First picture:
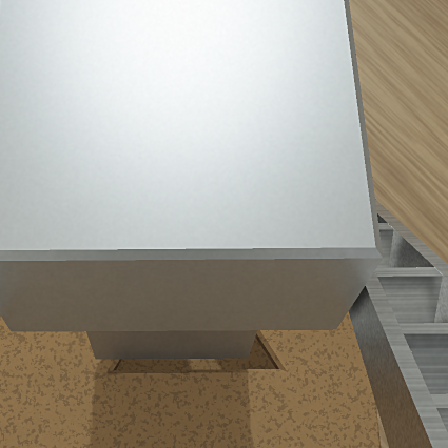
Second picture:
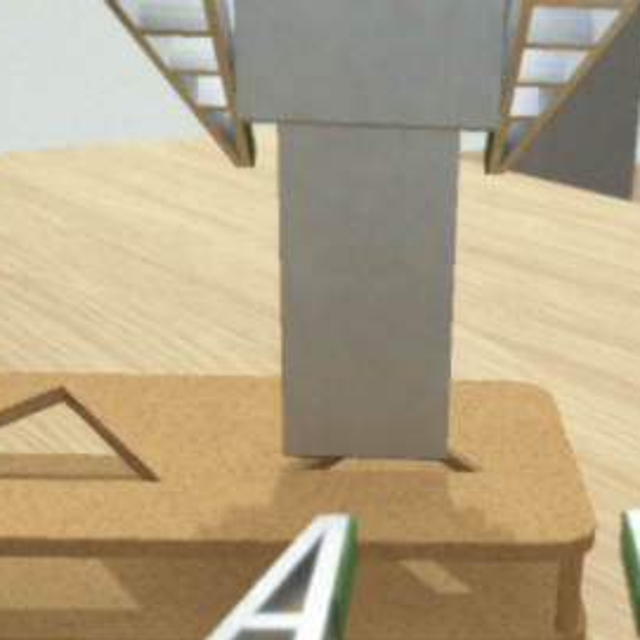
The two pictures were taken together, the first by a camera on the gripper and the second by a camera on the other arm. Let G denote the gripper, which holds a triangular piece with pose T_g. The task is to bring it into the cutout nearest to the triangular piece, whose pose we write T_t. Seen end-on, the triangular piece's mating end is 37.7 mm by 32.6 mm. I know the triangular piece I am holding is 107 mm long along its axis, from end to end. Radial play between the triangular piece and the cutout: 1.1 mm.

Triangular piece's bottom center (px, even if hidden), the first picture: [171, 317]
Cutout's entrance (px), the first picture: [195, 321]
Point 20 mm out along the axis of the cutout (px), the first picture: [196, 299]
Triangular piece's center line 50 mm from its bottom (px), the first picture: [171, 242]
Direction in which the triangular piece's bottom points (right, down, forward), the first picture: [0.02, 0.43, 0.90]
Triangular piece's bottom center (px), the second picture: [365, 444]
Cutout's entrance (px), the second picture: [391, 449]
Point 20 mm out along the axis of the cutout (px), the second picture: [392, 368]
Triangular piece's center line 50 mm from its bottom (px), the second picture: [368, 230]
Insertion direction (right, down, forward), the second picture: [-0.04, 0.89, 0.46]
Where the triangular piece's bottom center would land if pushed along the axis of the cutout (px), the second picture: [365, 447]
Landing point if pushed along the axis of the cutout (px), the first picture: [171, 318]
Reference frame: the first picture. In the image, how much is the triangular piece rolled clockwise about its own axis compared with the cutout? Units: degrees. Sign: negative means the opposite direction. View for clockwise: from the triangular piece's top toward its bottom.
0.0
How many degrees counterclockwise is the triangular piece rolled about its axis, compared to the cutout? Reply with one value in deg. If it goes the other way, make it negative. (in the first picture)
0.0
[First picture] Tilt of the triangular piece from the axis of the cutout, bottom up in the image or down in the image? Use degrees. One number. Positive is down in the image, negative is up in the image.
+2.2
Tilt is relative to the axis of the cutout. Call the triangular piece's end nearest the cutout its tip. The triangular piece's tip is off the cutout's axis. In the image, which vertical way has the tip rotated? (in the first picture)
Down
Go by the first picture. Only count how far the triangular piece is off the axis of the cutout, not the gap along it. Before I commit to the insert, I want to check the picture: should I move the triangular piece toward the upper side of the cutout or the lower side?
Move it toward the lower side in the picture.
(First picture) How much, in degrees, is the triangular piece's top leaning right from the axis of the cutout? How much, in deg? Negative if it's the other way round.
+0.4
